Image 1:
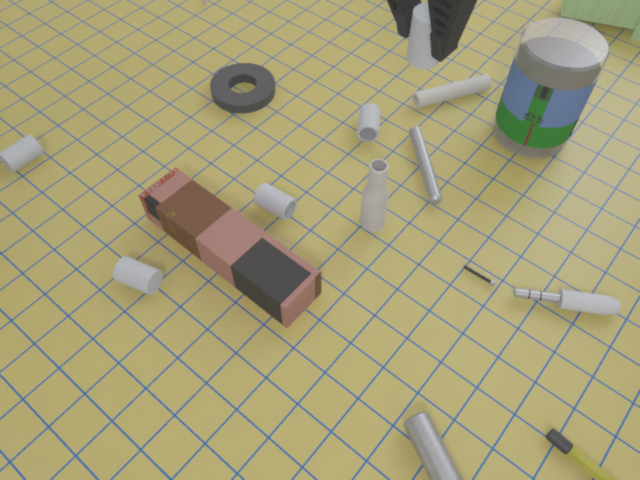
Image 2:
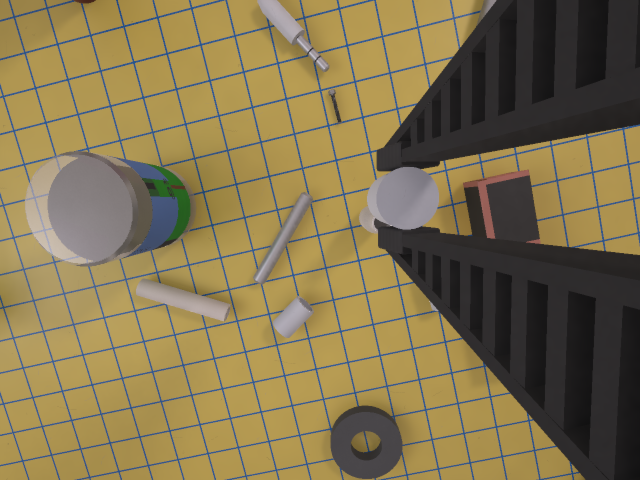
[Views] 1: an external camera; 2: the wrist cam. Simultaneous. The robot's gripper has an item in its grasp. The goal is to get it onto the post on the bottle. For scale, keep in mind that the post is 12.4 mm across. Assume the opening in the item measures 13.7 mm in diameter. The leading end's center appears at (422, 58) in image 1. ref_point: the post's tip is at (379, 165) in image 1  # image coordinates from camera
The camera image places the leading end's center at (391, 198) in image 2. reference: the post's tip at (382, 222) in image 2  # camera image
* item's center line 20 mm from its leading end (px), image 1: (428, 25)
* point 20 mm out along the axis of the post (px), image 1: (381, 143)
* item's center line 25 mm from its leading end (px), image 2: (406, 198)
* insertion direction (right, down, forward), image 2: [0.03, -0.11, 0.99]
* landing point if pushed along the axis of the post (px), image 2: (367, 199)
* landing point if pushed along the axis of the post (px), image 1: (403, 171)

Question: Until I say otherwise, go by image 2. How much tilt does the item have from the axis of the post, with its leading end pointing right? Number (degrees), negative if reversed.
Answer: 0

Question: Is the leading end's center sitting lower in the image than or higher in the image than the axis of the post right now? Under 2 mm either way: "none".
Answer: higher

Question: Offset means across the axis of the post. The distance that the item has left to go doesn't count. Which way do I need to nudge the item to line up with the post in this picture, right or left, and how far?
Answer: Right, 9.1 mm

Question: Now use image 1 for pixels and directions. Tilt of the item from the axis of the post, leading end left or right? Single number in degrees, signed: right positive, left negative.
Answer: 0

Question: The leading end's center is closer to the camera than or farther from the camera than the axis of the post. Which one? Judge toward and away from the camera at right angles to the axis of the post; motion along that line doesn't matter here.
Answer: closer

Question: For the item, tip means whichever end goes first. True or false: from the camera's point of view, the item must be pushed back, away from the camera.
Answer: True
